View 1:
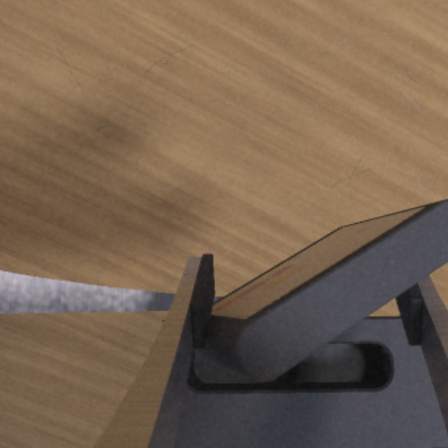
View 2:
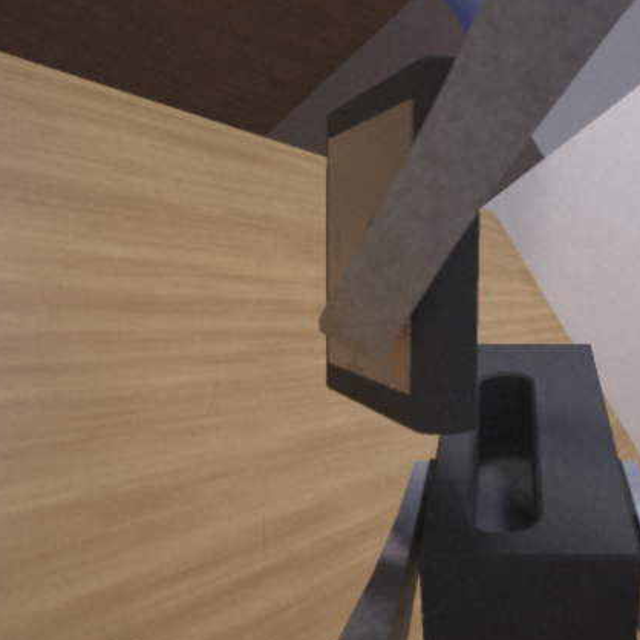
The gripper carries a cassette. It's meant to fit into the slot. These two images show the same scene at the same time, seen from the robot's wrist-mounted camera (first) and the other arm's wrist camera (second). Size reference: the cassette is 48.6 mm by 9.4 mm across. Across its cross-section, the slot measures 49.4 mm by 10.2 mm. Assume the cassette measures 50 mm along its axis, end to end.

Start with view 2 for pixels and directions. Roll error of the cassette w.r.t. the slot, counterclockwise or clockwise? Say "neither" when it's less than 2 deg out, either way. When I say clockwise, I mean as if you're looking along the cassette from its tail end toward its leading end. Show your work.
Across its leading end, its midline runs from (363, 407) to (417, 403)
Matched to the slot, that would run from (362, 404) to (420, 405)
So it's rolled about 29° counterclockwise
Answer: counterclockwise
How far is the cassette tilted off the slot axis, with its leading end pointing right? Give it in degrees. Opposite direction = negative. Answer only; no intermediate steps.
-3
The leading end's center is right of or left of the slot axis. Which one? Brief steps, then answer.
Leading end at (391, 405), slot at (504, 437)
Gap along the axis ≈ 7.1 mm
Pushed straight in, it lands at (393, 443)
Its miss has a component of 111.0 px left
Scale that way ≈ 5.98 px/mm
Offset = 111.0 / 5.98 = 18.6 mm
Answer: left
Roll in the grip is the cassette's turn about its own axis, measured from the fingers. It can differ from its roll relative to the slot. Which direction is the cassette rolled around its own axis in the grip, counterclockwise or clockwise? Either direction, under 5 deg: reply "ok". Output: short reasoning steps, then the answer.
Across its leading end, its midline runs from (363, 407) to (417, 403)
Square in the fingers, that would run from (362, 404) to (420, 405)
So it's rolled about 29° counterclockwise
Answer: counterclockwise
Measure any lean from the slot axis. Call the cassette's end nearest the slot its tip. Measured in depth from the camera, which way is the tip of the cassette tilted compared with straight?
Toward the camera
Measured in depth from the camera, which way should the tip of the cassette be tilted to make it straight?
Away from the camera
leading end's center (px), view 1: (278, 287)
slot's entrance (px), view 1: (287, 367)
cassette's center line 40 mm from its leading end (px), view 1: (343, 284)
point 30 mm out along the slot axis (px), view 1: (287, 380)
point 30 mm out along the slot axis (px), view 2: (504, 267)
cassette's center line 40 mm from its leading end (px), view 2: (393, 155)
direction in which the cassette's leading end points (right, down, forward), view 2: [-0.02, 1.00, 0.08]
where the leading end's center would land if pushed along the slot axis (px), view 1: (278, 287)
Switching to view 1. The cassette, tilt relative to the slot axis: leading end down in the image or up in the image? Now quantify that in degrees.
up, 1 deg
